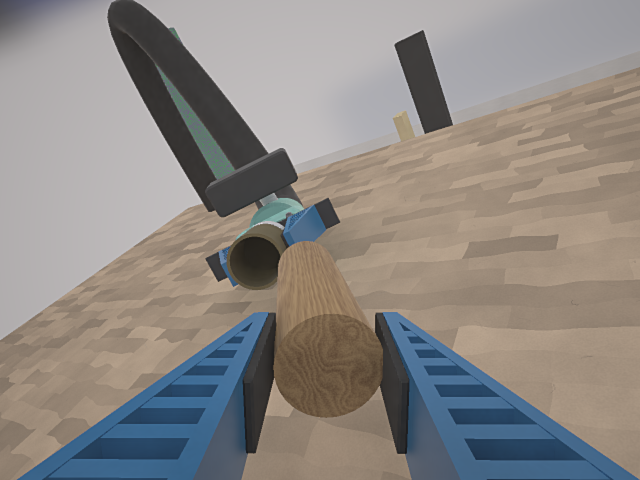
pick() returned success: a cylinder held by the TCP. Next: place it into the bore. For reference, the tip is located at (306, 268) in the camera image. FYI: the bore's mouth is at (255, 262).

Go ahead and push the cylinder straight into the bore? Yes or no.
No. Tilt the cylinder's back end 6° left, pivoting on its tip. Shift the cylinder 0.0264 m left and 0.0052 m down in the image. Then guide it straight in.

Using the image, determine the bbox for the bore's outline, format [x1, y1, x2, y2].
[229, 236, 281, 286]

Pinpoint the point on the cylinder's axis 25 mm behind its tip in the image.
(310, 286)

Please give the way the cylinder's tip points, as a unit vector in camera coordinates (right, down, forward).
[-0.09, -0.18, 0.98]

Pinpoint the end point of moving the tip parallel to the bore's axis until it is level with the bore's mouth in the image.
(309, 251)

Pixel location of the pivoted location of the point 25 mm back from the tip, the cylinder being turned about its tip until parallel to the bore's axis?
(302, 286)

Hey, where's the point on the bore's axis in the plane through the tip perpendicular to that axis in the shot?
(241, 280)
